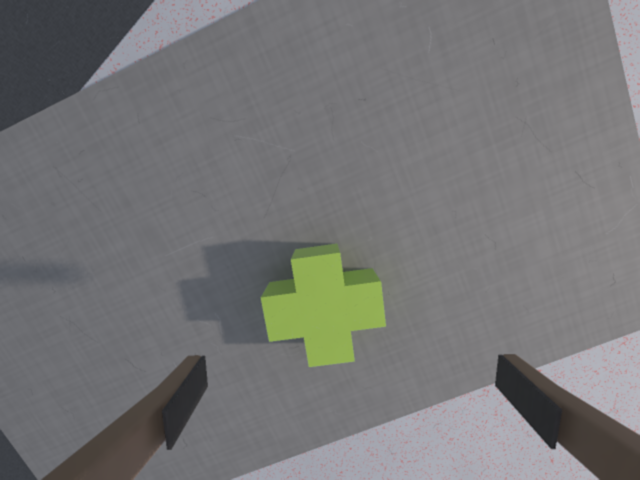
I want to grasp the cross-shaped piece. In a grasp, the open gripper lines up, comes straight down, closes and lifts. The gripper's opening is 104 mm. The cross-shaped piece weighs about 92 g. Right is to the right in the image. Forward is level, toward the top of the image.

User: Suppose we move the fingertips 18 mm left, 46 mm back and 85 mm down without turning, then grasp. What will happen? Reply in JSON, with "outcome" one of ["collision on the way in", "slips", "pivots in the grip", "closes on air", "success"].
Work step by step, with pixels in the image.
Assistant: Open fingertips: [235, 352] and [385, 351]
Their height above the table: 17 mm
Way in: clear.
The fingers overlap it by 13 mm from their tips.
Width at the pads: 29 mm
Once gripped, the pads press on it head-on.
Weight: about 92 g
Center of mass: [323, 302], 34 mm horizontally from the middle of where it's gripped
The pads can hold that.
Answer: {"outcome": "success"}

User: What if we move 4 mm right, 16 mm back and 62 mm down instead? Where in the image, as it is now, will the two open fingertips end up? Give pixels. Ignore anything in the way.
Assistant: [257, 328] and [434, 327]

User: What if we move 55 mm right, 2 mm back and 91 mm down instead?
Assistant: [341, 288] and [494, 287]
